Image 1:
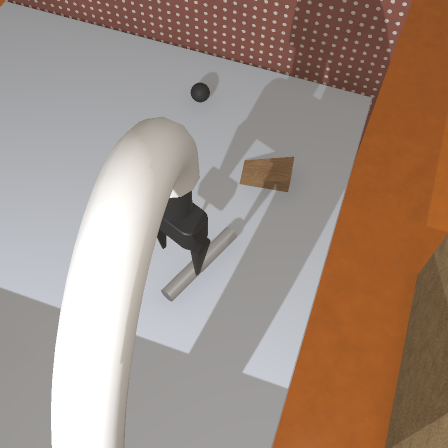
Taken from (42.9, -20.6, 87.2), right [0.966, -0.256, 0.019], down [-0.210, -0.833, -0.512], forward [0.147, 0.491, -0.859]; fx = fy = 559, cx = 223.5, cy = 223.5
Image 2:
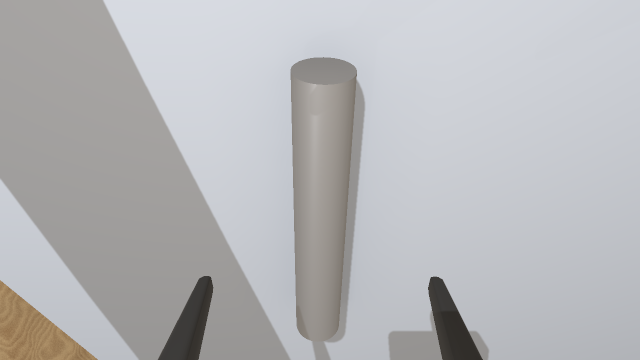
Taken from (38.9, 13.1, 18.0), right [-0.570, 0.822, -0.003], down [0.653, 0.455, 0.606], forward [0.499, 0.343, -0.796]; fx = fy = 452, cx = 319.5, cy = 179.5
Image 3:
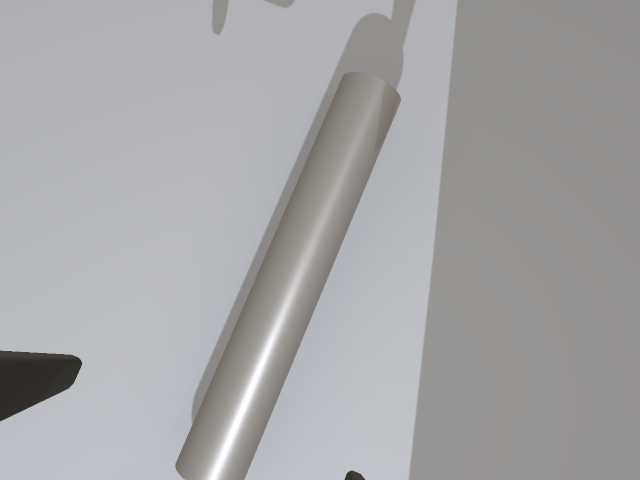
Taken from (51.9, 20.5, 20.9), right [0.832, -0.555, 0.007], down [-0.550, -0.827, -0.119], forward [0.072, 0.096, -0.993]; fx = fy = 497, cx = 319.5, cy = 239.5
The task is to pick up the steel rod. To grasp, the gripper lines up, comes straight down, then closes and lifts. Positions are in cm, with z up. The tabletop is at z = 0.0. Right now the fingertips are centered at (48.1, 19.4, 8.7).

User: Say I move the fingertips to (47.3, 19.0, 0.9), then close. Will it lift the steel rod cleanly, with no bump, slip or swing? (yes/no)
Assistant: no

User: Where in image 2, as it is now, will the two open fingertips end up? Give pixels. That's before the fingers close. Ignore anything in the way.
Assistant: (244, 129) and (400, 129)
